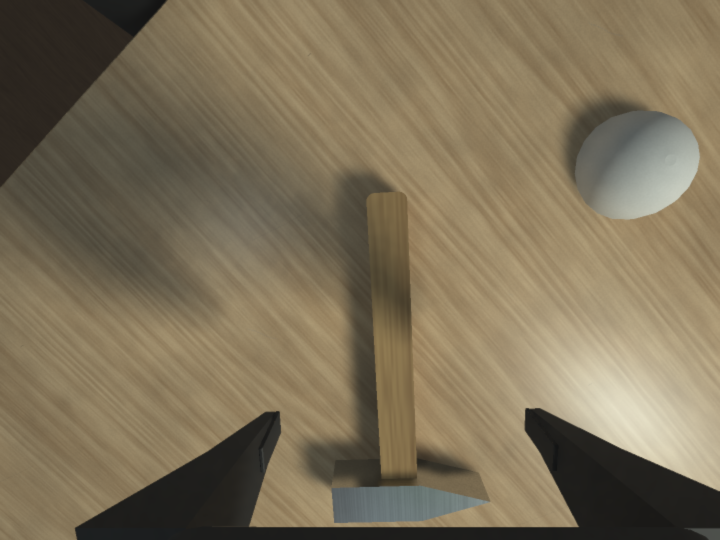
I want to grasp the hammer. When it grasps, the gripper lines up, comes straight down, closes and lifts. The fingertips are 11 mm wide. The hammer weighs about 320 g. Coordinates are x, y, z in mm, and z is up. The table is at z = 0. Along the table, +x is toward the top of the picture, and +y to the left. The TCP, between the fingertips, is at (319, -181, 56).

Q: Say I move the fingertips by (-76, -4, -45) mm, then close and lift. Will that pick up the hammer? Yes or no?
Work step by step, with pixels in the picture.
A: Open fingertips: (310, 493) and (489, 492)
Their height above the table: 11 mm
Way in: clear.
The fingers overlap it by 12 mm from their tips.
Width at the pads: 88 mm
Once gripped, the pads press on it head-on.
Weight: about 320 g
Center of mass: (394, 473), 17 mm horizontally from the middle of where it's gripped
The pads can hold that.
Answer: Yes

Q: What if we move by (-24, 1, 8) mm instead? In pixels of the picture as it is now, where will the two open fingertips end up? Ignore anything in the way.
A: (276, 482) and (525, 481)

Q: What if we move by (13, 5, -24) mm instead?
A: (282, 371) and (496, 368)
